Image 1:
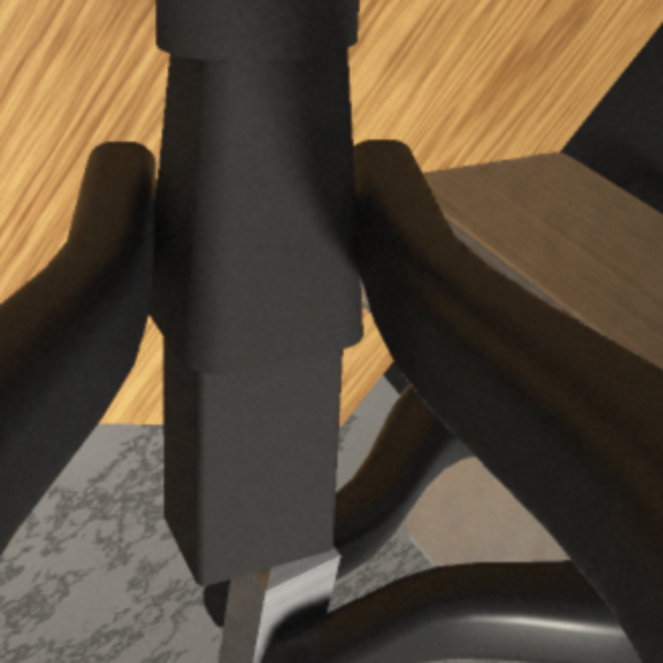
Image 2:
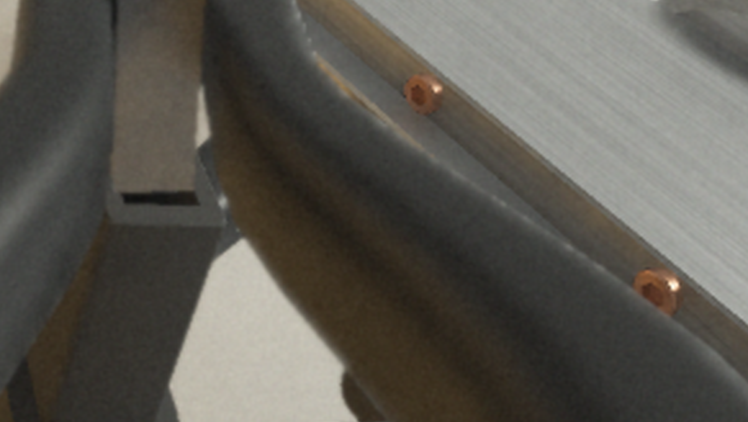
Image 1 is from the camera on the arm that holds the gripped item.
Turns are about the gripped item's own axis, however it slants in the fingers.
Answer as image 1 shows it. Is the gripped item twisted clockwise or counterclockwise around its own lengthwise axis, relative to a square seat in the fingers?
counterclockwise

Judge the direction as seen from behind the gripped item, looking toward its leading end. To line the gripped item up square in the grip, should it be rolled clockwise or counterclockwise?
clockwise
